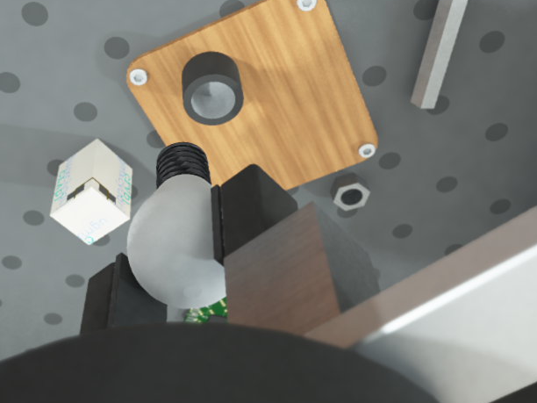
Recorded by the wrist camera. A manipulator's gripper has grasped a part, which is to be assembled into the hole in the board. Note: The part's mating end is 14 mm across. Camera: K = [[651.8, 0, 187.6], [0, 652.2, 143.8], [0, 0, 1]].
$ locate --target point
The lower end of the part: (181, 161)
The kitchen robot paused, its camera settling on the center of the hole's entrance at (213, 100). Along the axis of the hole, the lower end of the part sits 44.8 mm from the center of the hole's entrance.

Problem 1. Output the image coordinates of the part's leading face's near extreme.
(179, 141)
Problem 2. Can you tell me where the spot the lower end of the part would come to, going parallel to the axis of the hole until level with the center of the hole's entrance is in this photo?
(177, 73)
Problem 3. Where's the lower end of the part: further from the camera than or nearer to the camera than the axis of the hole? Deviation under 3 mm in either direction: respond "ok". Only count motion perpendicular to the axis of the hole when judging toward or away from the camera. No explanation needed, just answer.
nearer
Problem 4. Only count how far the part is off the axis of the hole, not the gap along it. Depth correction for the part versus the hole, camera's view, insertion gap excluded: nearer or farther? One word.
farther
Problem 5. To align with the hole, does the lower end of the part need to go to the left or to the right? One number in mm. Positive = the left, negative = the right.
-10.7
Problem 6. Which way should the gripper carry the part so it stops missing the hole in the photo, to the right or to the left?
It should carry it to the right.
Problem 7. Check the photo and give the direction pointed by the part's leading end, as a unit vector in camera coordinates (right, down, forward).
[-0.06, -0.59, 0.81]
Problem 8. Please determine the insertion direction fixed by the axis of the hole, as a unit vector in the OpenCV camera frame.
[-0.04, -0.60, 0.80]
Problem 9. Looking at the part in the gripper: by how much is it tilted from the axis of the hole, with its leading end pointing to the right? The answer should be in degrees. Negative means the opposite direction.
-1
